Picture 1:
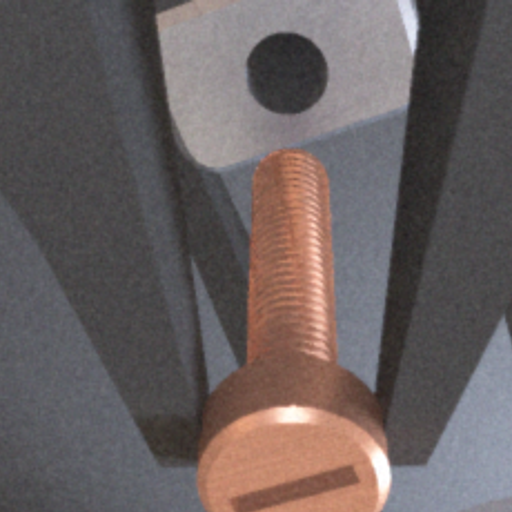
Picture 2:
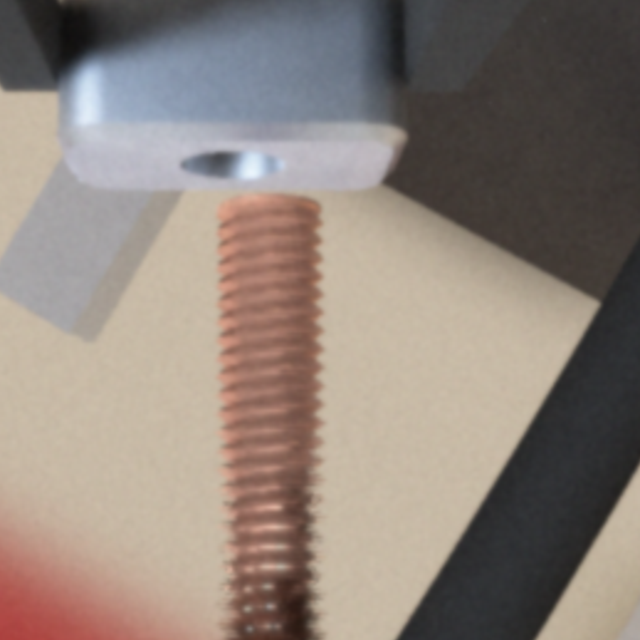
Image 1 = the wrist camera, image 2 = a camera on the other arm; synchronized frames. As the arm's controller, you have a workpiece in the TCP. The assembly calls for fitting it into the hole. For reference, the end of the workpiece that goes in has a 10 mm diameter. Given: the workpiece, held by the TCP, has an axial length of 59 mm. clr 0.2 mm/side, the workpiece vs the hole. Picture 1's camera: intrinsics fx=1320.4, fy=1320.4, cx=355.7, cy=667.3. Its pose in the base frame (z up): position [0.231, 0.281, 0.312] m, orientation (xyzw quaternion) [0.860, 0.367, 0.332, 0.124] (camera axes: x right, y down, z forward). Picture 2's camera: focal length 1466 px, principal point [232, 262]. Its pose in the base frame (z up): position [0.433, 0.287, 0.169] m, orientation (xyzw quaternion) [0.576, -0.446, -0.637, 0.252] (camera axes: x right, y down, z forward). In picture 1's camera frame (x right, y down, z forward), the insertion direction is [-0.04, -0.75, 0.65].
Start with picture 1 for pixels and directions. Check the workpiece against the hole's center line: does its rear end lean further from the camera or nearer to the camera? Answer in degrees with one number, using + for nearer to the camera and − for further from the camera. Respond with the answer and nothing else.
0
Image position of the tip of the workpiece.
[290, 182]
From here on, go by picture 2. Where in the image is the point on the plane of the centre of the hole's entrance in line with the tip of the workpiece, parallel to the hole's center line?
[269, 136]
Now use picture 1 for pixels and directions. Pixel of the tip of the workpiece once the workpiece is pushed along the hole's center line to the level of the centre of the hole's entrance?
[290, 156]
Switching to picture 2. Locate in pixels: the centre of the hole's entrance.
[232, 165]
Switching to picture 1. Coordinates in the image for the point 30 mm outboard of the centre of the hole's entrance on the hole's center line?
[287, 200]
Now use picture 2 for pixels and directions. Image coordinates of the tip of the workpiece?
[269, 205]
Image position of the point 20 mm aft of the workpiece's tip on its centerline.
[270, 423]
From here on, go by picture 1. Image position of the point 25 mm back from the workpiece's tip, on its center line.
[291, 294]
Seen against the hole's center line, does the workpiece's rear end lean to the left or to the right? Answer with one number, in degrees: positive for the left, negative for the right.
0
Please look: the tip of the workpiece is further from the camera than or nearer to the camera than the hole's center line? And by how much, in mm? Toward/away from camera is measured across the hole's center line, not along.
11 mm further
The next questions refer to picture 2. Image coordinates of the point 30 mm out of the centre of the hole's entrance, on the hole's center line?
[232, 468]
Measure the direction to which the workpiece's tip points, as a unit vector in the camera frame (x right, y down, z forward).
[0.00, -0.98, 0.20]
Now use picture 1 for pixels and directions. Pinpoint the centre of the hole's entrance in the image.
[286, 74]
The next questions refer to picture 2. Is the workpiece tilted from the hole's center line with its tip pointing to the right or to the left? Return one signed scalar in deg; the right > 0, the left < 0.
0
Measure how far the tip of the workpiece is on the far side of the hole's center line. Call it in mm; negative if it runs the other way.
-10
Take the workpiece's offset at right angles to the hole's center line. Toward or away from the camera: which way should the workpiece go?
Away from the camera
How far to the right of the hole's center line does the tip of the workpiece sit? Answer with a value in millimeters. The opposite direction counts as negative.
4
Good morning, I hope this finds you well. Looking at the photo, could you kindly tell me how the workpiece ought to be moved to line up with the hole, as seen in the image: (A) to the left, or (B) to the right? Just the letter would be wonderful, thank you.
A
